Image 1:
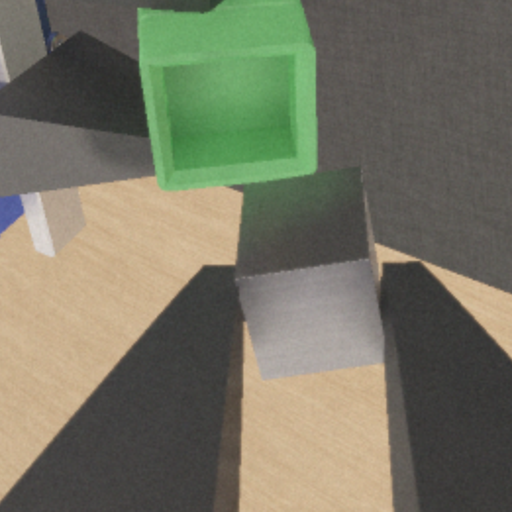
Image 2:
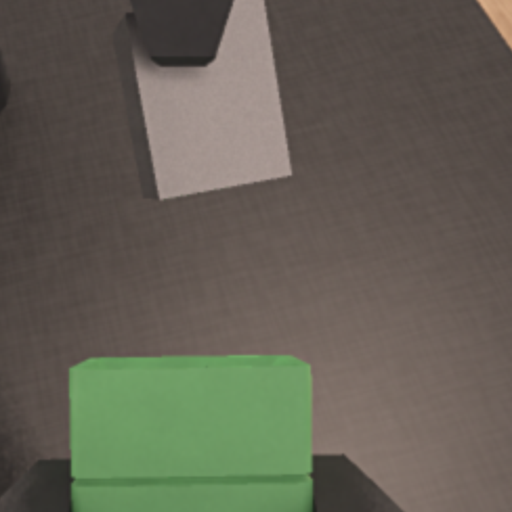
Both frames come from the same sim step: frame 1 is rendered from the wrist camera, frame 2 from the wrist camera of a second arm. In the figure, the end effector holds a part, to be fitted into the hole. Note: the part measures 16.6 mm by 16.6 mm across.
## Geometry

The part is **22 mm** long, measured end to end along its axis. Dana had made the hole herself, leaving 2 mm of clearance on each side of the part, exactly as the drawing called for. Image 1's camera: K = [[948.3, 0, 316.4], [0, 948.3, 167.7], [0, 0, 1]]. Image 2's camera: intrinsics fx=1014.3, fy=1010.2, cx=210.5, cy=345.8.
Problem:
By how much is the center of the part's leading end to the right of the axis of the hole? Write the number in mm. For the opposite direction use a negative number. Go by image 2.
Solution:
3.2
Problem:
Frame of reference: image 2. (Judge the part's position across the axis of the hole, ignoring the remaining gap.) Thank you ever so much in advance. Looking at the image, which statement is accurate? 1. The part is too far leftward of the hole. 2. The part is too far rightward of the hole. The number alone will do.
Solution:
2
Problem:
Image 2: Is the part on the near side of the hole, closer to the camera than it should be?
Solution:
No
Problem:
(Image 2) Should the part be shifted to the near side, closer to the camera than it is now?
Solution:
Yes
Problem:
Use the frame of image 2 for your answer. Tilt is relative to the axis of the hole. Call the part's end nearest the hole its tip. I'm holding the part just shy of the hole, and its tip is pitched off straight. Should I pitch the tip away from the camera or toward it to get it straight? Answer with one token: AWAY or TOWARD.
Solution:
TOWARD
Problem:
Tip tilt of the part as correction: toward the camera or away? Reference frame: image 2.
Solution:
As correction, the tip should be tilted 9° toward the camera.
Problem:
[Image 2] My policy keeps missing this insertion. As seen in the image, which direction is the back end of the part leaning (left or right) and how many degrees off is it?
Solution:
Left, 9 degrees
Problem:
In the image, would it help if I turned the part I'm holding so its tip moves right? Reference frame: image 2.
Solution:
No
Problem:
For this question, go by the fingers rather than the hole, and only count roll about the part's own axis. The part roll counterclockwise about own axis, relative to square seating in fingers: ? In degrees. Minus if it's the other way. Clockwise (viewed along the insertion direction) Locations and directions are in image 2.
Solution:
10
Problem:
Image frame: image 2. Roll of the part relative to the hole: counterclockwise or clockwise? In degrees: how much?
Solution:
Counterclockwise, 9°
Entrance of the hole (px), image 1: [233, 120]
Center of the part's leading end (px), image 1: [312, 223]
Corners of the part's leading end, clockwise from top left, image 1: [243, 184], [360, 165], [377, 261], [267, 277]
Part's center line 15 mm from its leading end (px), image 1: [313, 287]
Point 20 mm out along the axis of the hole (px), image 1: [246, 204]
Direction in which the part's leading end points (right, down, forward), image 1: [-0.01, -0.51, 0.86]
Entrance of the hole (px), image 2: [190, 361]
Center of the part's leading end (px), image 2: [213, 187]
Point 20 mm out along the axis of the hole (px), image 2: [187, 196]
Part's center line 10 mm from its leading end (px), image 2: [200, 109]
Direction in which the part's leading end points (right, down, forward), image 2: [0.17, 0.97, 0.19]
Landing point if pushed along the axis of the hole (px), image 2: [216, 357]
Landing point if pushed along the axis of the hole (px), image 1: [291, 131]
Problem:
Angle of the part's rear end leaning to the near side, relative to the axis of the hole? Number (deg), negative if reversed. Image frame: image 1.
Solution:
10
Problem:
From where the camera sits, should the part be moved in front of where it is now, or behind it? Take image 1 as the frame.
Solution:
in front
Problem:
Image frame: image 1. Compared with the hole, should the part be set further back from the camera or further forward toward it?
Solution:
Further forward
